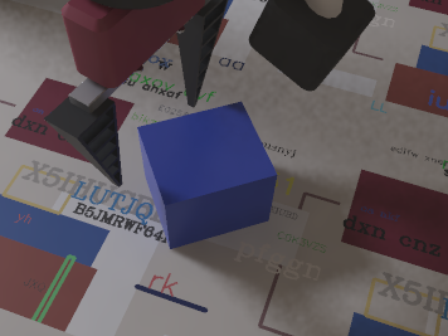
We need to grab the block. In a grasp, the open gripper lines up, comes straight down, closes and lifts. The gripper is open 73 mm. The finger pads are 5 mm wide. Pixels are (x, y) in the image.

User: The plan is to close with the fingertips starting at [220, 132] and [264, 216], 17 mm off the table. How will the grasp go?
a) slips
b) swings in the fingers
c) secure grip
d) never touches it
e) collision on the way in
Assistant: c
